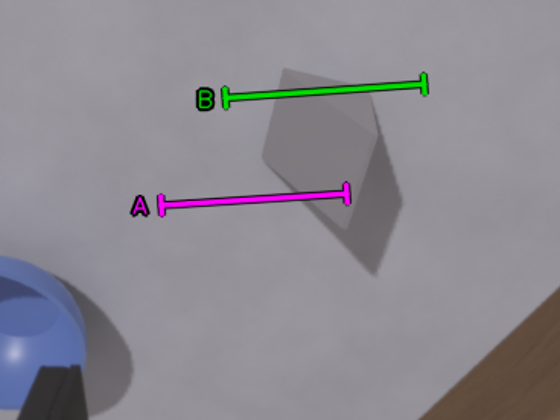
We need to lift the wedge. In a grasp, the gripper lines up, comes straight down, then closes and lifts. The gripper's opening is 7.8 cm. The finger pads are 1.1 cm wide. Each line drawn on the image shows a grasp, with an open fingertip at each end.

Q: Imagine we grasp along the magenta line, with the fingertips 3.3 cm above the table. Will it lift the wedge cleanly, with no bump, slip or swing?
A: No
